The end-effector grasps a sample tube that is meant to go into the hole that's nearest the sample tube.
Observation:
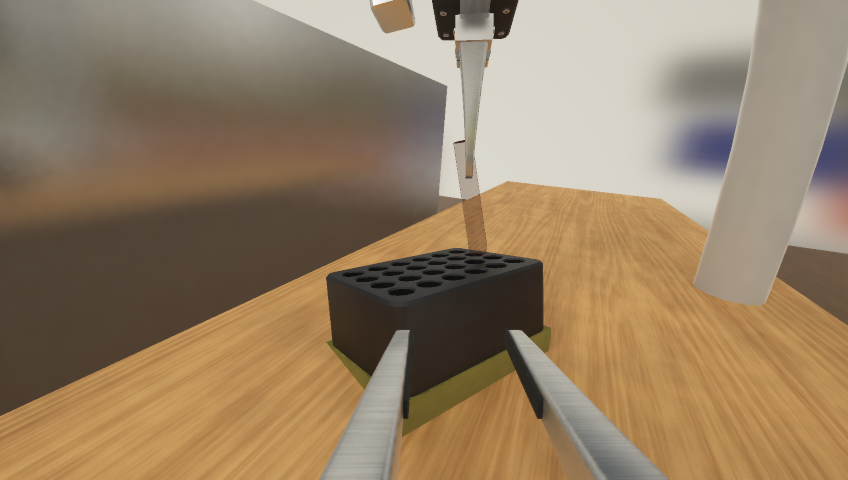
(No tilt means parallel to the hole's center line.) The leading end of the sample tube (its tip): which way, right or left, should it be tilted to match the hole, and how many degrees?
Left, 6°
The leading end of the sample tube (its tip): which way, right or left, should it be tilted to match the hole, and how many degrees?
Left, 6°
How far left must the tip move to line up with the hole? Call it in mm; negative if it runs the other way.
3.6
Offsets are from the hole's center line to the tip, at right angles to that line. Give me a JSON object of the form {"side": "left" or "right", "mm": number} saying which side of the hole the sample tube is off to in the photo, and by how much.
{"side": "right", "mm": 3.6}
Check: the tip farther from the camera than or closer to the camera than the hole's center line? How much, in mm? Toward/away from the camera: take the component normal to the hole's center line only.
Unclear from this view: somewhere between 0.0 mm and 16.0 mm farther. A closer look or another angle would help.
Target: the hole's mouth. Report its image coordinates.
x=474, y=261
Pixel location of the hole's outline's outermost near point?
x=474, y=263
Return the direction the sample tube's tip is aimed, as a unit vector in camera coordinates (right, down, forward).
[0.16, 0.98, 0.14]
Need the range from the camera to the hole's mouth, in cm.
27.8 cm
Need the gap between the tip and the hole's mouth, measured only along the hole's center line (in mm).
3.4 mm
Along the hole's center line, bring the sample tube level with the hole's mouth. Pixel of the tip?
x=479, y=260
